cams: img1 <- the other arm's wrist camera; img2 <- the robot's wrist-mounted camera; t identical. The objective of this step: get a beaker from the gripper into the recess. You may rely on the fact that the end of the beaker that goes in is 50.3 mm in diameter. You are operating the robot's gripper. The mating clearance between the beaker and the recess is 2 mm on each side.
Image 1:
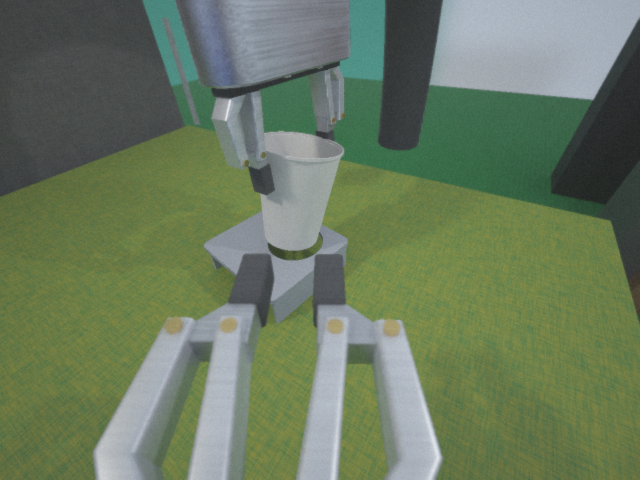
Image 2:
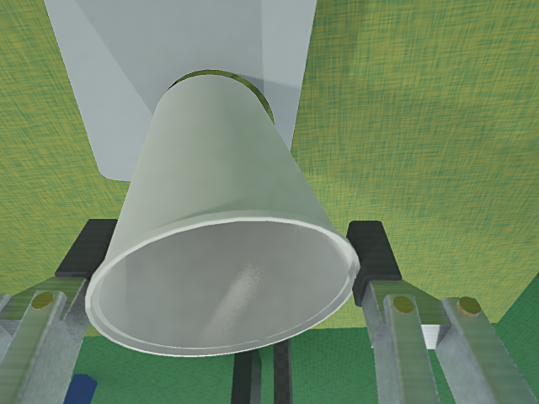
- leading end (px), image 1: (291, 235)
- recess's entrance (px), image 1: (295, 241)
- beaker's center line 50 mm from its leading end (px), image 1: (295, 186)
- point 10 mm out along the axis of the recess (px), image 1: (294, 233)
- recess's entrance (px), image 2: (217, 126)
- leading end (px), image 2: (211, 128)
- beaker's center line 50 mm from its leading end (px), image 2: (221, 208)
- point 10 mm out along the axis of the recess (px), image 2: (214, 138)
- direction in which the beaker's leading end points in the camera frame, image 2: [-0.18, -0.71, 0.68]
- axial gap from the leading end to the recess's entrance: 7.1 mm
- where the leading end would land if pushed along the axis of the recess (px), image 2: (213, 120)
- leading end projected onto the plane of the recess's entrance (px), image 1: (292, 240)

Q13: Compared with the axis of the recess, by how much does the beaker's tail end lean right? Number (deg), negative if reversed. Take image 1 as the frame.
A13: +10

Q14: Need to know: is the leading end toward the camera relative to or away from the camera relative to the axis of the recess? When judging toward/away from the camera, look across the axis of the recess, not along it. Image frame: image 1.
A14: away

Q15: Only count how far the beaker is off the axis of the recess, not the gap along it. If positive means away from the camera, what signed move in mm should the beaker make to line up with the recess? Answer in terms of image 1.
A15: -1.2 mm

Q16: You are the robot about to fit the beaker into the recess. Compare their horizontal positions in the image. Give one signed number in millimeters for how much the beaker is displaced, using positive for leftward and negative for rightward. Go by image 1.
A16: +3.3 mm

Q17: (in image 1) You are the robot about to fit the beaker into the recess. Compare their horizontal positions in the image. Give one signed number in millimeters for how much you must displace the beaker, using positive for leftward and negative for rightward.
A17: -3.3 mm

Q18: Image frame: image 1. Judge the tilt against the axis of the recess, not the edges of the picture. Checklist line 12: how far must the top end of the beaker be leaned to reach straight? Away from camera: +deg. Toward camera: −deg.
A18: -6°

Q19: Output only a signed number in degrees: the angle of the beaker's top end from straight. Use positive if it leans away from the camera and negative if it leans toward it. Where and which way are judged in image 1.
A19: 6

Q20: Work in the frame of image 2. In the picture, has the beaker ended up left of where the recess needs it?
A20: Yes

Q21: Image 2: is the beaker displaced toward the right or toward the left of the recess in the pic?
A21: toward the left
